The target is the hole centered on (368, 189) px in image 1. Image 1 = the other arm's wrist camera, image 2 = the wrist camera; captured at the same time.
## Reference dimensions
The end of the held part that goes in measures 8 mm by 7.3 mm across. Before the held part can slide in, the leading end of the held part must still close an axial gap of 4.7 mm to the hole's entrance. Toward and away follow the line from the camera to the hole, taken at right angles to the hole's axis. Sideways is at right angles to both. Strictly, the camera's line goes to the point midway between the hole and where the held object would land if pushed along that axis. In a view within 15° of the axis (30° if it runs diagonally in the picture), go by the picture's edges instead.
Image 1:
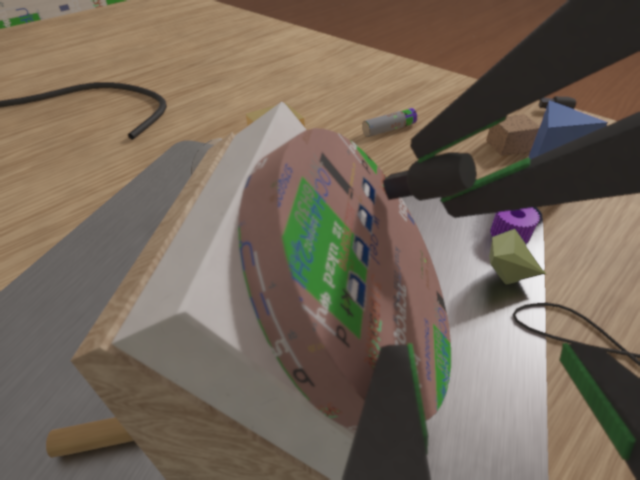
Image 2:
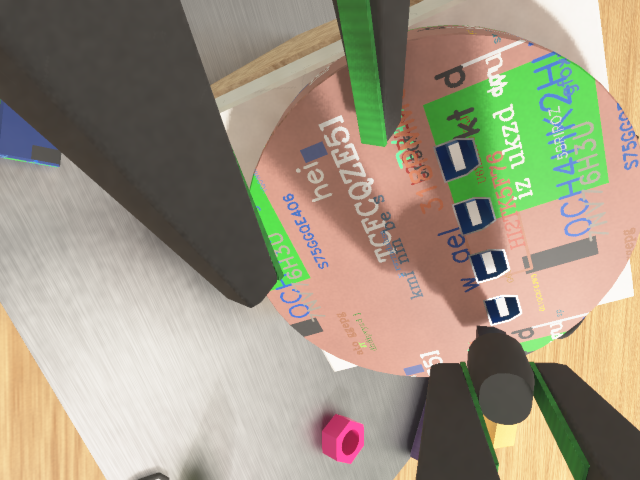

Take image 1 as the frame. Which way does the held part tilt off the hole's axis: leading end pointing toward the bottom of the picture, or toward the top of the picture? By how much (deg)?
up, 12°
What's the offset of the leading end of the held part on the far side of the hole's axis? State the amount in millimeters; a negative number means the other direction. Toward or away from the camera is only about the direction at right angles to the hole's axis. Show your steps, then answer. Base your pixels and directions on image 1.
Image 1: leading end at [389, 186], hole at [368, 189]
Image 2: leading end at [490, 340], hole at [503, 308]
Let g be the gap along the axis, d the offset away from image 1's camera, and s the offset downward in image 1
s ≈ 2.3 mm
In image 1 it looks 7.1 mm out along the axis: 0.93 g + 0.37 d = 7.1
In image 2 it looks -6.1 mm across the axis (right is positive): -0.57 d - 0.82 s = -6.1
Solving: g = 4.7 mm, d = 7.4 mm
Final answer: 7.4
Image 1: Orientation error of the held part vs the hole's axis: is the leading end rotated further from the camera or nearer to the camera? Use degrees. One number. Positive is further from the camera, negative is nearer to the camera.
17
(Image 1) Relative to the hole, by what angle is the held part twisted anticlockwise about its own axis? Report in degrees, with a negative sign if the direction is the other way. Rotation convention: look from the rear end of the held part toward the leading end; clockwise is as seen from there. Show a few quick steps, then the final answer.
Across its leading end, its midline runs from [385, 177] to [393, 195]
Matched to the hole, that would run from [384, 179] to [394, 193]
So it's rolled about 20° clockwise
Final answer: -20
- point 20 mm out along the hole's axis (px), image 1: [420, 163]
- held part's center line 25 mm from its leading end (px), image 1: [454, 173]
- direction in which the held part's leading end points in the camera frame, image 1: [-0.69, 0.08, 0.72]
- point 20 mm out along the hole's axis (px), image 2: [526, 364]
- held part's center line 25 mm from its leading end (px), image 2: [502, 388]
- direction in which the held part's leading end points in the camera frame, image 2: [0.25, -0.22, 0.94]
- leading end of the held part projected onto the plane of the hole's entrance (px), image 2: [485, 328]
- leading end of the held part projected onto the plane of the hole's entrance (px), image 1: [378, 192]
